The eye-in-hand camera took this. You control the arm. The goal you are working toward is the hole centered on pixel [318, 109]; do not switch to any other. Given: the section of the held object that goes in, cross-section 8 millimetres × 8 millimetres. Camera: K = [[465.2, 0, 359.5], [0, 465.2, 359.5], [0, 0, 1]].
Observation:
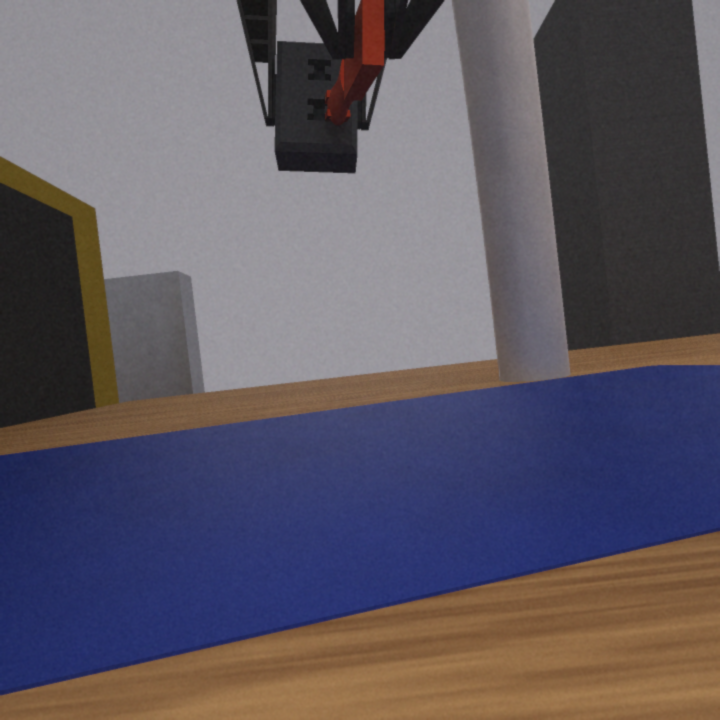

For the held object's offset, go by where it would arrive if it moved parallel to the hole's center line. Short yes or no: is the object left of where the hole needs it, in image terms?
No
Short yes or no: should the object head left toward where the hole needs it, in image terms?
Yes
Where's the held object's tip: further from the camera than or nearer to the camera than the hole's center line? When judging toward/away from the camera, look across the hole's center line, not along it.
nearer
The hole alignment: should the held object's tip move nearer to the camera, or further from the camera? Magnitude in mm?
further, 1.2 mm
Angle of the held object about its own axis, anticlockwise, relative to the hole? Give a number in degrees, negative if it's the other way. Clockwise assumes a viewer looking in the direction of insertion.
3
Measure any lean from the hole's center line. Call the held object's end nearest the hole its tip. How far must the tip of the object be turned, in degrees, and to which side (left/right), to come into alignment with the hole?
6 degrees, right
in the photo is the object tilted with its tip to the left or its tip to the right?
left
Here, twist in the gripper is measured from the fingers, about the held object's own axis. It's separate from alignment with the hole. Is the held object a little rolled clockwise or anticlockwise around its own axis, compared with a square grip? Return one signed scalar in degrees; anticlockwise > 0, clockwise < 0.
-1
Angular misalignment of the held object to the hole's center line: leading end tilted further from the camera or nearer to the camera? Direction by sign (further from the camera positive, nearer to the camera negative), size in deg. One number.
22
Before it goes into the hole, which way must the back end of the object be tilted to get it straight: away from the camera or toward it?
The back end must be tilted 22° away from the camera.
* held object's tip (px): (335, 109)
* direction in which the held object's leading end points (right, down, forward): [-0.17, -0.25, 0.95]
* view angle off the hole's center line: 35 deg
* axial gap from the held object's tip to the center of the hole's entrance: 1.9 mm
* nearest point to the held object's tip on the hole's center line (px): (318, 106)
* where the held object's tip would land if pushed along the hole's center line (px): (335, 113)
